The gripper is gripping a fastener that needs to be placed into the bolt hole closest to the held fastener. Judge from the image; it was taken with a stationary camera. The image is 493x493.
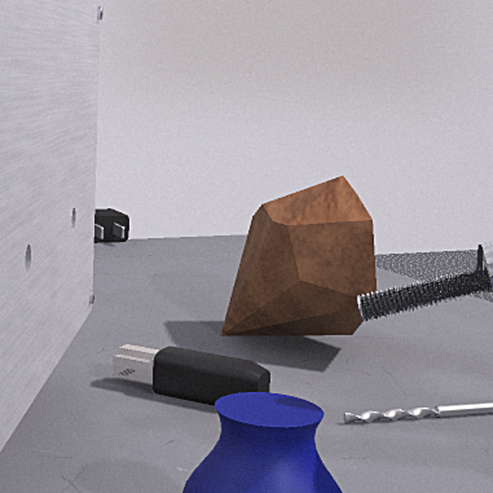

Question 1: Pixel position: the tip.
(360, 308)
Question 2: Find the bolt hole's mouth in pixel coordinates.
(28, 259)
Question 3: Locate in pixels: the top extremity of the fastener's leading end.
(357, 295)
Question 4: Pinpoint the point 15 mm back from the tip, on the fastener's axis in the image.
(432, 291)
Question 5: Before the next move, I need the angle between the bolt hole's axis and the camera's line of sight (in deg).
78.6
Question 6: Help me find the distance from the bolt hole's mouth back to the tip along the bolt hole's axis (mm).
73
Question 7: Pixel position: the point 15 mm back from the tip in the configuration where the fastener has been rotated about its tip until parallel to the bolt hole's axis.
(434, 313)
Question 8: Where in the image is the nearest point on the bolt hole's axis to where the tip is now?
(360, 277)
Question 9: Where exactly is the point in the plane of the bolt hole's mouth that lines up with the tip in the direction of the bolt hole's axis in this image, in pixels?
(24, 288)
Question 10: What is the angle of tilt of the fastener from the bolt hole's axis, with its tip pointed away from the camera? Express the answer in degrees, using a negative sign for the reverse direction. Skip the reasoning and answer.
13.0
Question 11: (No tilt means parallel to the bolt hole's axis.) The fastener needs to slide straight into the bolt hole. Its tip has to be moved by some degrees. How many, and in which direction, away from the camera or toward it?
13.0 degrees, toward the camera.
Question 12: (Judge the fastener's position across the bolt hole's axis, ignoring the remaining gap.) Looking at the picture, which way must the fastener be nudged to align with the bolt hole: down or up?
Up
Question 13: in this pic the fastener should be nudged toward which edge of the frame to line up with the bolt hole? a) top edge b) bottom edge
a
